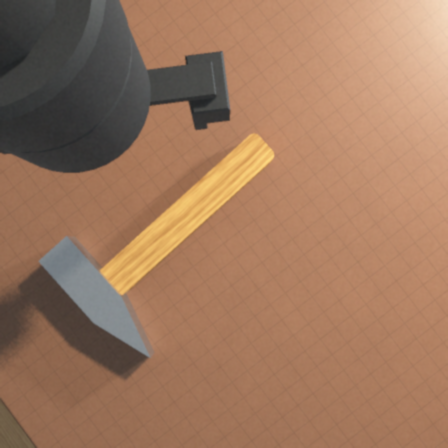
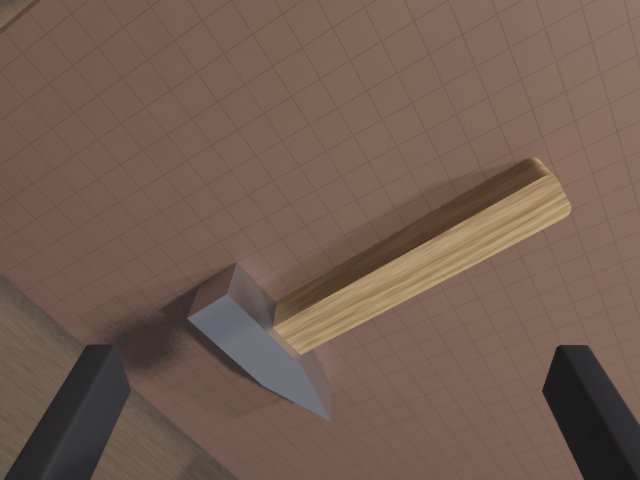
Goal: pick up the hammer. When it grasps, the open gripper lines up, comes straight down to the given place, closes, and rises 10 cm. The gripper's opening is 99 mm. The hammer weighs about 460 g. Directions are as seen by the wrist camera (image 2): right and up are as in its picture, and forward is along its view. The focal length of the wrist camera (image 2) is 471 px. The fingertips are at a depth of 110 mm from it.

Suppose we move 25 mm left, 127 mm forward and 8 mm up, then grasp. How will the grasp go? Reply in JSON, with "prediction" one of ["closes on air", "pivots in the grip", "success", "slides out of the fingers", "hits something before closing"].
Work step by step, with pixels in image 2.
Open fingertips: [179, 285] and [375, 284]
Their height above the table: 8 mm
Way in: a finger hits the hammer at [377, 309].
Answer: {"prediction": "hits something before closing"}

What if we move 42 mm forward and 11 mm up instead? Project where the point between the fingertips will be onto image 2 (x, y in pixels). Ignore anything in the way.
[330, 298]

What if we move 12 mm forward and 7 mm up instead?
[332, 327]
